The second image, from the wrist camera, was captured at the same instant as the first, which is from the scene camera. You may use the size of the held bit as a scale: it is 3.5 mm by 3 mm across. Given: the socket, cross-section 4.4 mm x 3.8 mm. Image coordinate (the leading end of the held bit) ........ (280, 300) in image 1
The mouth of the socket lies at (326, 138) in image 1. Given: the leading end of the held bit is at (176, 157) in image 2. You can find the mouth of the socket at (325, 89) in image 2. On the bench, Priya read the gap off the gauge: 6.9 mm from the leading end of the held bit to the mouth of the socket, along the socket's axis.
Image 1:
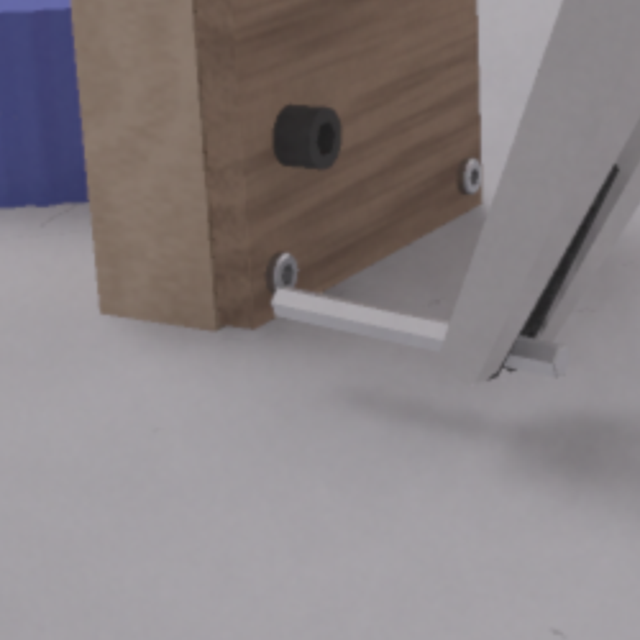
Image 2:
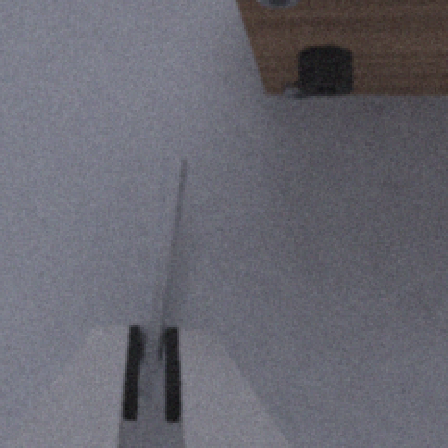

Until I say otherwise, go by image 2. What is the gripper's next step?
Swing the held bit's back end 5° right and 2° towards the camera, pivoting on its tip. Turn it 10° counterclockwise, as seen from its back end. Shift the held bit 2.08 cm right and 1.48 cm towards the camera. Then slide it straight in.
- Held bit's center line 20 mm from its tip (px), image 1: (434, 334)
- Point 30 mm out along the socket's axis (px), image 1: (559, 158)
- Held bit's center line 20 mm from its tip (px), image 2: (159, 292)
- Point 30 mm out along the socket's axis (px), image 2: (324, 314)
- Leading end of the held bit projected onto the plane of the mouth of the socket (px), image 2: (178, 112)
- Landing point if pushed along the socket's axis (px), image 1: (227, 293)
